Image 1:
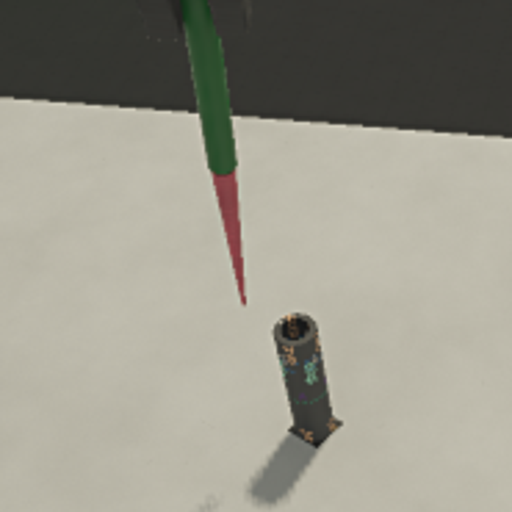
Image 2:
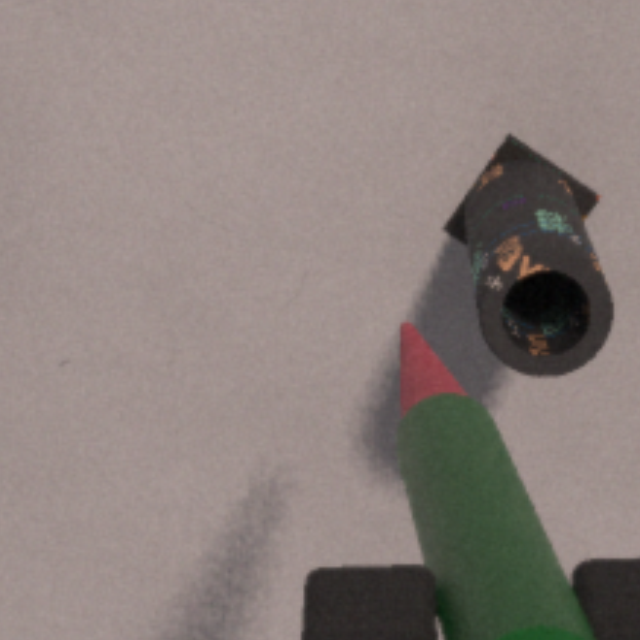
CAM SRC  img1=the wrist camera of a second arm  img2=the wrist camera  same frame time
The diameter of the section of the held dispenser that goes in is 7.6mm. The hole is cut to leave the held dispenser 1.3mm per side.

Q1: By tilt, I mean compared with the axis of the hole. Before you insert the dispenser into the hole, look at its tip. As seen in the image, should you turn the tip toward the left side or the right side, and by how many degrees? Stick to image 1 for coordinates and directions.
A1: The right side, 4 degrees
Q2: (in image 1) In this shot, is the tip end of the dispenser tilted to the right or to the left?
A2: It's tilted to the left.
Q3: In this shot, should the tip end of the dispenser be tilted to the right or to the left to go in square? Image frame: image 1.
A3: It should be tilted to the right.
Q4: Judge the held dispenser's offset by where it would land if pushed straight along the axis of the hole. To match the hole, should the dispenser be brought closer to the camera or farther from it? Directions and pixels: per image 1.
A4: Closer
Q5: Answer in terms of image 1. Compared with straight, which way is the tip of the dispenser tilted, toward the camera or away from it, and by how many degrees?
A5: Toward the camera, 3°
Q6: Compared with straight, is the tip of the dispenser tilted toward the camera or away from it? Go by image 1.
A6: The tip is tilted 3° toward the camera.
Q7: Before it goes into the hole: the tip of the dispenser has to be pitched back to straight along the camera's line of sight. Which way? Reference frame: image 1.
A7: Away from the lens
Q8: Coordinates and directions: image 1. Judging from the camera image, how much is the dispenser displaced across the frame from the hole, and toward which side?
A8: 14.8 mm toward the left
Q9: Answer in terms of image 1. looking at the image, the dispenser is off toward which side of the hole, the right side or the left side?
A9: the left side
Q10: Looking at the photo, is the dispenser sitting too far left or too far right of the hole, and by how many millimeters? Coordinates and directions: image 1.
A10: Too far left, 14.8 mm
